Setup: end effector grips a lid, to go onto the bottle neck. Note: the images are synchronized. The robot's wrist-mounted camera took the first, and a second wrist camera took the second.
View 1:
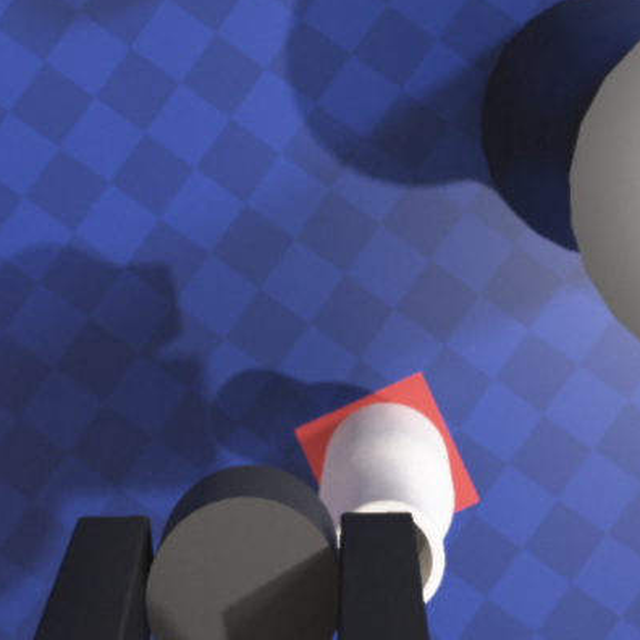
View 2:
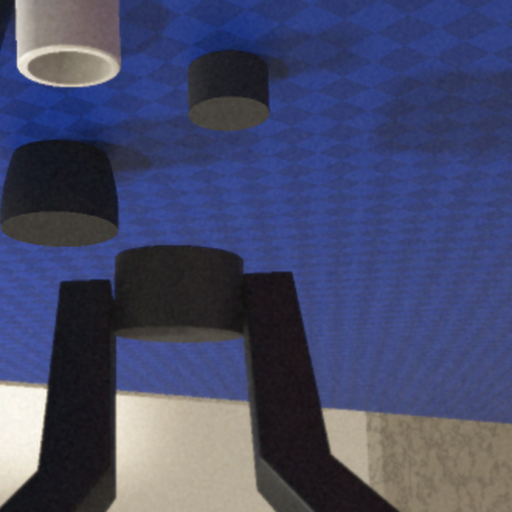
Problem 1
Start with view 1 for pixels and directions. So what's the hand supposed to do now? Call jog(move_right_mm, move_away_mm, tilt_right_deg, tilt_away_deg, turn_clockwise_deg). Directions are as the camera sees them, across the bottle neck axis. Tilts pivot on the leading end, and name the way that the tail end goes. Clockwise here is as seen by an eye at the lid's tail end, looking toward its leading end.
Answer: jog(15.1, 7.1, -4, 1, 0)
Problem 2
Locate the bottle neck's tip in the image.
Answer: [386, 560]
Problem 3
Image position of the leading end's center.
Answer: [249, 555]
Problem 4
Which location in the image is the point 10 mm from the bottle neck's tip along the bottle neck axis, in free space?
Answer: [386, 591]
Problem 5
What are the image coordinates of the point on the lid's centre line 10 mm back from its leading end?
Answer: [245, 592]
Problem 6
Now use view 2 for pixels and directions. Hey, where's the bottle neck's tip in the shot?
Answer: [69, 68]
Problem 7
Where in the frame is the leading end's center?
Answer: [179, 258]
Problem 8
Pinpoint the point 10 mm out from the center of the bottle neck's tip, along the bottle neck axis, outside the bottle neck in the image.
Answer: [71, 139]
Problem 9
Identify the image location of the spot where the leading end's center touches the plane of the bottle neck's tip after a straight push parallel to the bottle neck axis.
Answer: [171, 91]
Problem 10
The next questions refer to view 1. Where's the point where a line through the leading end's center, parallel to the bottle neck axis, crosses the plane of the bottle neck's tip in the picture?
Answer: [271, 482]
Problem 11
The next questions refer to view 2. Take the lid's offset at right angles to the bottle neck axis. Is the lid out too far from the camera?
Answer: Yes
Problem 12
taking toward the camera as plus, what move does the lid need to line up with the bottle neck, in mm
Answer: +8.7 mm
